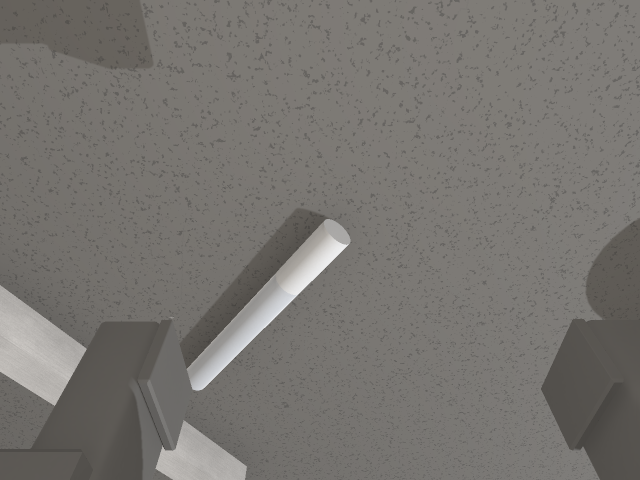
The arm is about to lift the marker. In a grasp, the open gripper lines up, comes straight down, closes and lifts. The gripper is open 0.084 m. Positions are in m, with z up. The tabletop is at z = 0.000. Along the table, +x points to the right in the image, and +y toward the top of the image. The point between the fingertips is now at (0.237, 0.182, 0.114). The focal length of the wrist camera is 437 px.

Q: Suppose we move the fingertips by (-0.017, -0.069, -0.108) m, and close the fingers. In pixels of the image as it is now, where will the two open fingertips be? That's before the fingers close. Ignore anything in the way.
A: (229, 278) and (391, 277)

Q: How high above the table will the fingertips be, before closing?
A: 0.006 m

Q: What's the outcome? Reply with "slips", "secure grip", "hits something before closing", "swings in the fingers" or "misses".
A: secure grip
